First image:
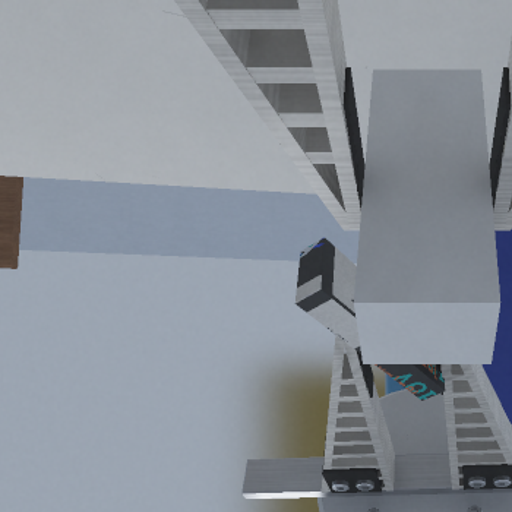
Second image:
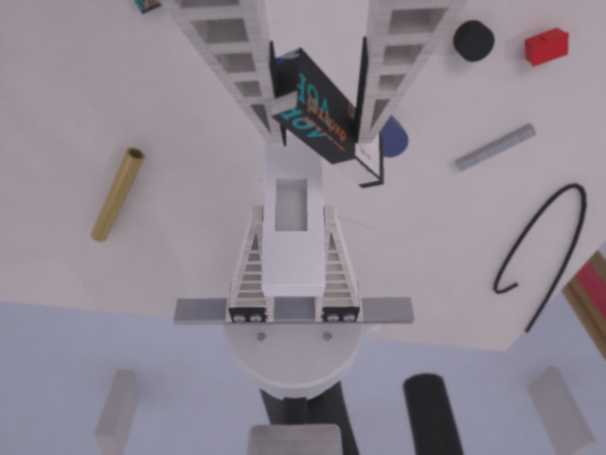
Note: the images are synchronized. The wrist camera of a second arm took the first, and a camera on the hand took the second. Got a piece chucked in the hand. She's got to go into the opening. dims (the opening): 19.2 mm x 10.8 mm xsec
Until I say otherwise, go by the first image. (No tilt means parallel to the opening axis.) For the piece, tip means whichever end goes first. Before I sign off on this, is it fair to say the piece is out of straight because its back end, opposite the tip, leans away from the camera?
No
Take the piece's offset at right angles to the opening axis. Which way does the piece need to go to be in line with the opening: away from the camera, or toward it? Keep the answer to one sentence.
It needs to go toward the camera.
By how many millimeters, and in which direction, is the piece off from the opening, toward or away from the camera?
10.0 mm away from the camera
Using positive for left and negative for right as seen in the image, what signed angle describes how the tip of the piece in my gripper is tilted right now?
34°
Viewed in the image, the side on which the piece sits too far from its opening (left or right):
Left
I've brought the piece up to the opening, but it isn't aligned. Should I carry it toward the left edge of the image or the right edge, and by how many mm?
The right edge, 24.1 mm
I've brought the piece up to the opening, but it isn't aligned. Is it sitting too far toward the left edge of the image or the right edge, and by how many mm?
The left edge, 24.1 mm
